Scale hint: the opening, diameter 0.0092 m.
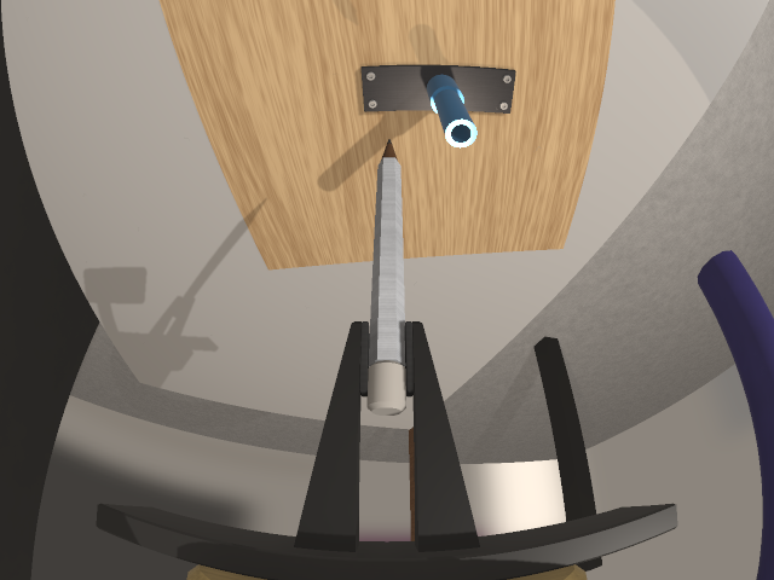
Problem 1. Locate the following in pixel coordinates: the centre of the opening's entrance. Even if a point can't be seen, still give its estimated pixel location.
[461, 133]
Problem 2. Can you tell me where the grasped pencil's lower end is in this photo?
[389, 139]
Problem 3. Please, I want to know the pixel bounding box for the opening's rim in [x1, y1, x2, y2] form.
[451, 124, 471, 142]
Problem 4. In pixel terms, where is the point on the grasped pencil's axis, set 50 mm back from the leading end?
[388, 221]
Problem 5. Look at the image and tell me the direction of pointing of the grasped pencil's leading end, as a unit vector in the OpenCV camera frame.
[0.01, -0.81, 0.59]
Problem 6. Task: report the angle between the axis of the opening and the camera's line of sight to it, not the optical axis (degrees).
27.0°
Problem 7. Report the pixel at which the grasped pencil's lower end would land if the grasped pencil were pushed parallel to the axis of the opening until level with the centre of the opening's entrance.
[389, 128]
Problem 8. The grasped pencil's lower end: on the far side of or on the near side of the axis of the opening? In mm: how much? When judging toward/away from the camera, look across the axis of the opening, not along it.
near side, 9.3 mm
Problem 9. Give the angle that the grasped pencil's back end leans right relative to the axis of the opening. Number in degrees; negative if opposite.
-1.5
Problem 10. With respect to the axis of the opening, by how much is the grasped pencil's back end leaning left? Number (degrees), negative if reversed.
1.5
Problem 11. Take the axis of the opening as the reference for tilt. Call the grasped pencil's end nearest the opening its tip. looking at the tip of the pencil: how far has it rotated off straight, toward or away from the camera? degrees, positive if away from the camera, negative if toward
-3.3°
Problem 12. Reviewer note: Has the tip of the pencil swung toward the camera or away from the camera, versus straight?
The tip has swung 3.3° toward the camera.
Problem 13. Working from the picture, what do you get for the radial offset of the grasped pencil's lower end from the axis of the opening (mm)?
31.8 mm
